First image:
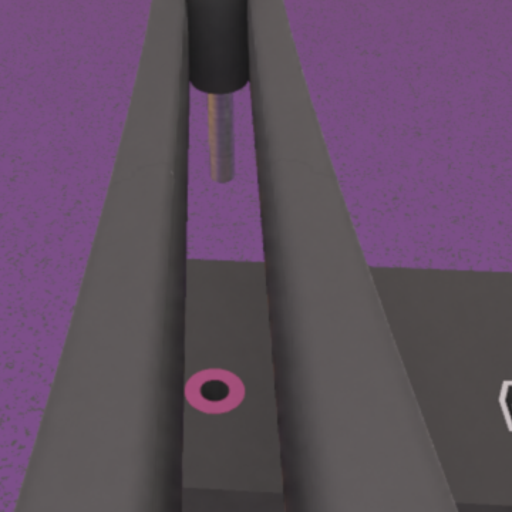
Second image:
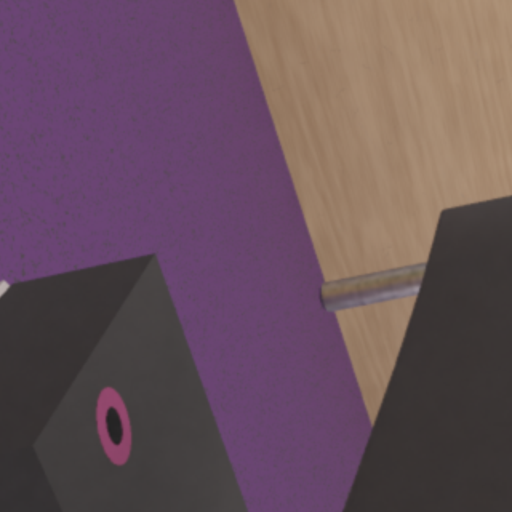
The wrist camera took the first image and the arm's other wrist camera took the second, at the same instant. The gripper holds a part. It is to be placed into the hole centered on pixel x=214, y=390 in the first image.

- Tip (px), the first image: (222, 178)
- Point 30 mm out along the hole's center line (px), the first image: (216, 208)
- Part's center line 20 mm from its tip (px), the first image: (219, 67)
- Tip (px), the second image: (322, 298)
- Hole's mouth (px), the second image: (114, 426)
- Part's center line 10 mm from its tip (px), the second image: (396, 283)
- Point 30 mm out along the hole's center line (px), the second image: (384, 366)
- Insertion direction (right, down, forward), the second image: [-0.98, 0.21, -0.03]
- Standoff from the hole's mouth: 21.4 mm
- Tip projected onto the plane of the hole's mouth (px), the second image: (160, 333)
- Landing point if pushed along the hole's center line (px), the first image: (221, 290)

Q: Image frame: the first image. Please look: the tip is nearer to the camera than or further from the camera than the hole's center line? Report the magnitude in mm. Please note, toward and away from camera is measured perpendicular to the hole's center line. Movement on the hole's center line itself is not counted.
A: 22.4 mm further

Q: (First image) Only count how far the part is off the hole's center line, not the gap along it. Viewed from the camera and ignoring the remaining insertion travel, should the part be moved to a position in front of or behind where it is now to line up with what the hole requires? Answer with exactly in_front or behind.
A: in_front

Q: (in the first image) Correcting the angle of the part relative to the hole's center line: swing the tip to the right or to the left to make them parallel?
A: Left

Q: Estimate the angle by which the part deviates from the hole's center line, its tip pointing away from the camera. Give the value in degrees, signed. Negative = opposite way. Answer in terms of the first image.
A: 6

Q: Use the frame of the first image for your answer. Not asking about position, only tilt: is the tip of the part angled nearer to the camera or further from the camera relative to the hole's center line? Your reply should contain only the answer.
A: Further

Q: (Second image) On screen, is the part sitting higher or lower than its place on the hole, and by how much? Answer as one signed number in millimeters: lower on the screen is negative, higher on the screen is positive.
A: +9.6 mm
